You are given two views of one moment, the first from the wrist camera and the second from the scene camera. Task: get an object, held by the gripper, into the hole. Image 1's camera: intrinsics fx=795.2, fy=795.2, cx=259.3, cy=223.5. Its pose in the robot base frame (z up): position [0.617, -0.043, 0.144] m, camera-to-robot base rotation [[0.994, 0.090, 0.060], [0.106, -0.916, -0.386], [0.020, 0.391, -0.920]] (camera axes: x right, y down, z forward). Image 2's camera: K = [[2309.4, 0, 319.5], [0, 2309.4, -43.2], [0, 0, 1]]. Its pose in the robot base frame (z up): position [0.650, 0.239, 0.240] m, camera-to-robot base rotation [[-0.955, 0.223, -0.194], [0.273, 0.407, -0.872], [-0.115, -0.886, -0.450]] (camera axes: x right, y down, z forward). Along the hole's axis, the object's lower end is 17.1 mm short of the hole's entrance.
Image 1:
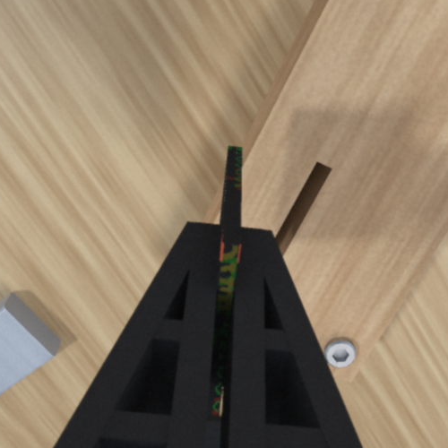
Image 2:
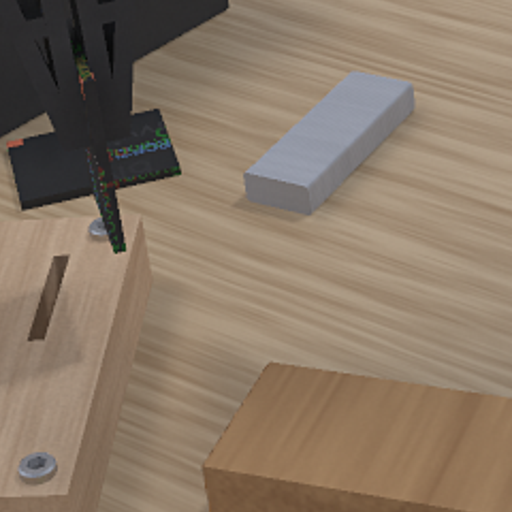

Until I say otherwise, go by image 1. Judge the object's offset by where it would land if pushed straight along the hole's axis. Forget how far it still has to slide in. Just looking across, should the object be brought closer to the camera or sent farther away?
farther away
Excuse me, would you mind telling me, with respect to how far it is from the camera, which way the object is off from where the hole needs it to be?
Too near the camera
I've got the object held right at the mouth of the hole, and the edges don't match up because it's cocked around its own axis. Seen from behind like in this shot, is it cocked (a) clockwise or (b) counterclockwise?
b
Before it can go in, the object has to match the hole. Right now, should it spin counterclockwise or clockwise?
clockwise
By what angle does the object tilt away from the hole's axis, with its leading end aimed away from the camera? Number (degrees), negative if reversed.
-2
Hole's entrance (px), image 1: (291, 225)
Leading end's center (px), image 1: (226, 219)
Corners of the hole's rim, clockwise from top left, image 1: (317, 161), (332, 168), (267, 284), (252, 278)
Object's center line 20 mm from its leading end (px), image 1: (223, 284)
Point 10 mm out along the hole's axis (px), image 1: (294, 248)
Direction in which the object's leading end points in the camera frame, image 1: [-0.02, -0.42, 0.91]
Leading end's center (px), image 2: (108, 217)
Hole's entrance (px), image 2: (49, 296)
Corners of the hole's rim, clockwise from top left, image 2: (53, 255), (70, 254), (44, 340), (26, 341)
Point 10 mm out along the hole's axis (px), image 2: (39, 248)
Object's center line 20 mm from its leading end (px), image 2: (88, 113)
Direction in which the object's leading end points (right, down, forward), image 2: [0.12, 0.90, 0.42]
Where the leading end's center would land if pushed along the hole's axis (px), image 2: (123, 301)
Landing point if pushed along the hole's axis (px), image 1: (228, 181)
